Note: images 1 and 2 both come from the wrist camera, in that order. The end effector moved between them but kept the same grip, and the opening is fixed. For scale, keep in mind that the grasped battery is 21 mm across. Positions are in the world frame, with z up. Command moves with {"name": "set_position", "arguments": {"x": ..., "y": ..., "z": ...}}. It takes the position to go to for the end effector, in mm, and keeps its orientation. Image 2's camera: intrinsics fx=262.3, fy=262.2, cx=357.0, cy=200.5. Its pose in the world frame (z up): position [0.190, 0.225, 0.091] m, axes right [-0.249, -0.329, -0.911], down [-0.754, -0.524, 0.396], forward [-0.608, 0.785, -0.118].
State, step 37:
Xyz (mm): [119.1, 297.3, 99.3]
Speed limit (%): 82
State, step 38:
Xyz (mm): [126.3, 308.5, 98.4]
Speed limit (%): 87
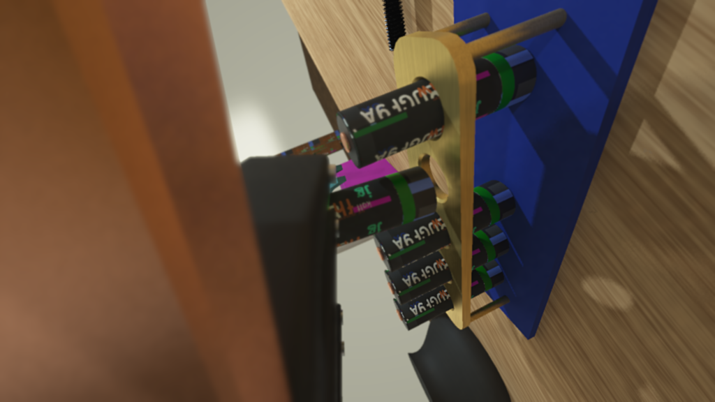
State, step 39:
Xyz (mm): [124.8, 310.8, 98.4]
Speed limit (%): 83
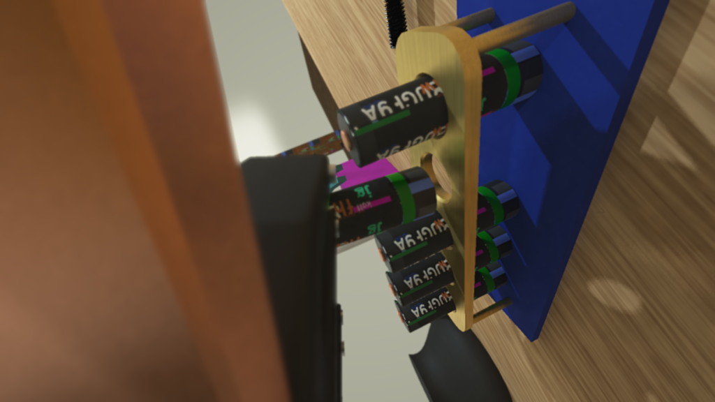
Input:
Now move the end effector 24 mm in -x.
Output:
{"name": "set_position", "arguments": {"x": 100.8, "y": 310.8, "z": 98.4}}
